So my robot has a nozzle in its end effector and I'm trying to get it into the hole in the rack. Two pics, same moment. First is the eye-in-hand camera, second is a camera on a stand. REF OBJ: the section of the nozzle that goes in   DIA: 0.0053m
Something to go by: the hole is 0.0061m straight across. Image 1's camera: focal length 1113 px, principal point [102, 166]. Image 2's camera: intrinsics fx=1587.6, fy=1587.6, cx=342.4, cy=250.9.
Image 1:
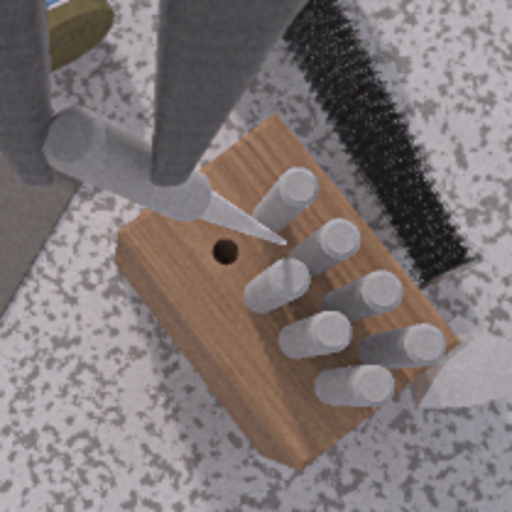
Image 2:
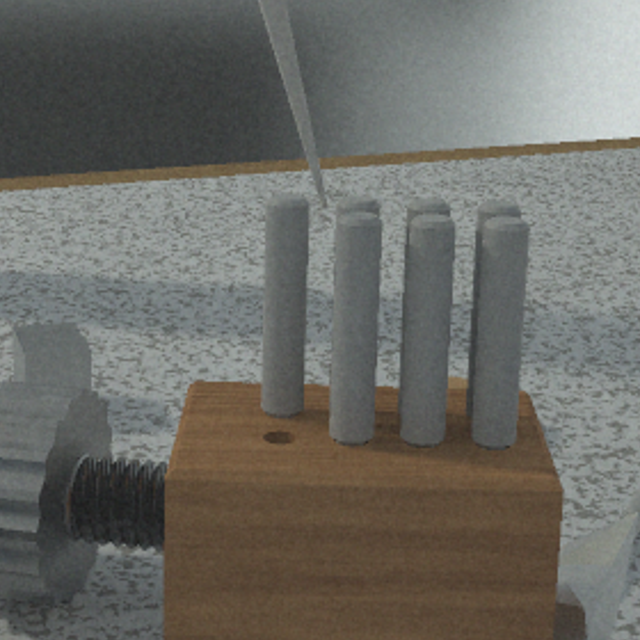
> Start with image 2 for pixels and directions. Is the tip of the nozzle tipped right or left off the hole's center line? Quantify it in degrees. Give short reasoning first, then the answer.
Tip at [325, 207]
30 mm back along its center line: [285, 52]
If it were straight, that would be at [331, 30]
The difference has a component of 45.2 px left
At about 6.17 px/mm, that's 45.2 / 6.17 = 7.3 mm
Its rear end leans asin(7.3 / 30) = 14° that way, so its tip points right
=> right, 14°

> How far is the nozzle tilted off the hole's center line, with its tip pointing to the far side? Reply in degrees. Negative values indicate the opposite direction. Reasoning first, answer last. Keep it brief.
If it were straight, the nozzle would be seen about 77° from end-on
It's seen about 59° from end-on
Its rear end leans 77 - 59 = 18° to the near side, so its tip points to the far side
=> 18

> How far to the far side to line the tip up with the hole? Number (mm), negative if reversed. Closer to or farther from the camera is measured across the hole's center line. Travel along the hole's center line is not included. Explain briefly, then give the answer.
Tip at [325, 207], hole at [280, 437]
Gap along the axis ≈ 40.7 mm
Pushed straight in, it lands at [318, 432]
Its miss has a component of 6.4 px to the far side
Scale that way ≈ 2.1 px/mm
Offset = 6.4 / 2.1 = 3.0 mm
=> -3.0

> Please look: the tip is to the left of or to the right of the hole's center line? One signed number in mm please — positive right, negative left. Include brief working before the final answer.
Tip at [325, 207], hole at [280, 437]
Gap along the axis ≈ 40.7 mm
Pushed straight in, it lands at [318, 432]
Its miss has a component of 37.7 px right
Scale that way ≈ 5.7 px/mm
Offset = 37.7 / 5.7 = 6.6 mm
=> 6.6
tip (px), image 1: [283, 242]
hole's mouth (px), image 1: [225, 251]
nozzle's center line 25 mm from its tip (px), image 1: [246, 224]
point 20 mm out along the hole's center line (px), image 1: [236, 239]
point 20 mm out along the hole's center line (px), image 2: [282, 328]
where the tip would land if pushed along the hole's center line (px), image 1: [254, 266]

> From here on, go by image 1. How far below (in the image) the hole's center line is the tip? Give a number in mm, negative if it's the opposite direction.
3.4

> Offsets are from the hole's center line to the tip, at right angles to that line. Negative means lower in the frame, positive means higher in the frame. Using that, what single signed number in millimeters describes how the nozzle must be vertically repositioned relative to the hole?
+3.4 mm
